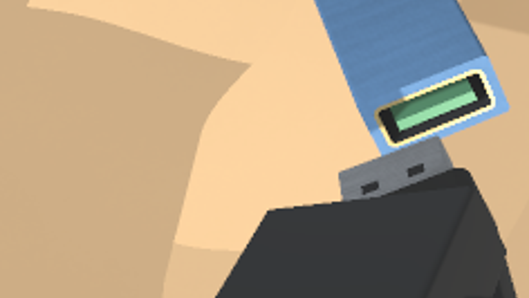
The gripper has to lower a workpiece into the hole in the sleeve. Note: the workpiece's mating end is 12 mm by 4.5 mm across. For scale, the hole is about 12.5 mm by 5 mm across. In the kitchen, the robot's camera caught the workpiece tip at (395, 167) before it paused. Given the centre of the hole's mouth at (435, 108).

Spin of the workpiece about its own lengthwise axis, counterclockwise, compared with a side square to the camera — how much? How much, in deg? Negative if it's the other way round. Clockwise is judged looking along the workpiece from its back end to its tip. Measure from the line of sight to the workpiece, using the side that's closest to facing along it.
14
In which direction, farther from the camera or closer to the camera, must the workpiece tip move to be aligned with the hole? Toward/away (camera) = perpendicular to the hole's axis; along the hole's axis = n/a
closer
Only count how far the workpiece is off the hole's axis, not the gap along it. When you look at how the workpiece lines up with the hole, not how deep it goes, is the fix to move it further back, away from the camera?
No
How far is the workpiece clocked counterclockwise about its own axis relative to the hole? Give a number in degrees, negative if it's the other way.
2
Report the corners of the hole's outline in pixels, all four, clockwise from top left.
(376, 111), (478, 71), (492, 104), (393, 144)
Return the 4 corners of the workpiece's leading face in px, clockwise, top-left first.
(336, 171), (437, 133), (453, 163), (354, 200)
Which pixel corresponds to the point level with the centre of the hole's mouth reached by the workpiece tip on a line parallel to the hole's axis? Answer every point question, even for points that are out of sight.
(386, 145)
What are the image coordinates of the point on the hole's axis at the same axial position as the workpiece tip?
(445, 128)
